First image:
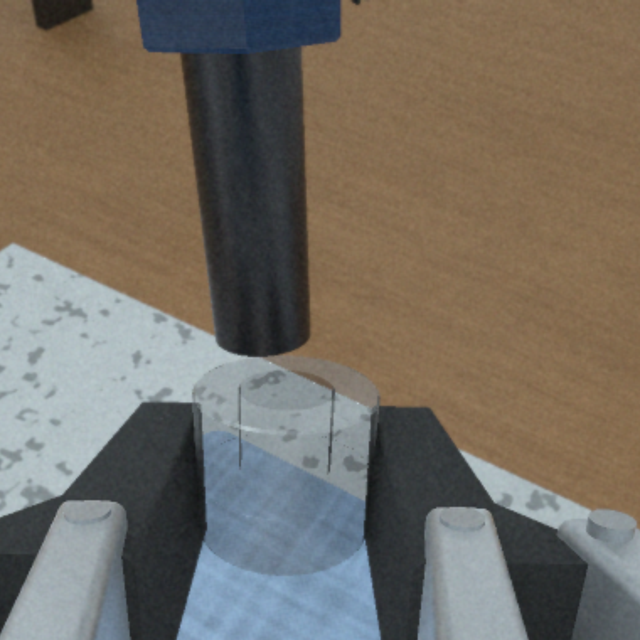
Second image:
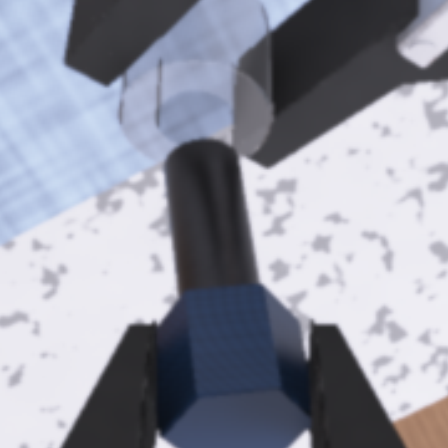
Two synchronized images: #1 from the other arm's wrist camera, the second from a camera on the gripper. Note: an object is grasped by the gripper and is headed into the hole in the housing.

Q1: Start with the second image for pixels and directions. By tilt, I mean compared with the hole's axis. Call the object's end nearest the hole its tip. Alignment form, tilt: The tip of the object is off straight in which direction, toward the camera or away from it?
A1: The tip is off straight by 2° away from the camera.
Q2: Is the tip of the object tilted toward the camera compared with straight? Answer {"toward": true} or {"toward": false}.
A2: {"toward": false}
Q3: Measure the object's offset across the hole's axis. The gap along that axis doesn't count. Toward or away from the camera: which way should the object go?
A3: Toward the camera
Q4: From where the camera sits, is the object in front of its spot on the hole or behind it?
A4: behind
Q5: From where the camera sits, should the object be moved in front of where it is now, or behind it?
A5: in front
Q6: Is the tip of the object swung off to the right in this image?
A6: No.
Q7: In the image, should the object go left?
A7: Yes
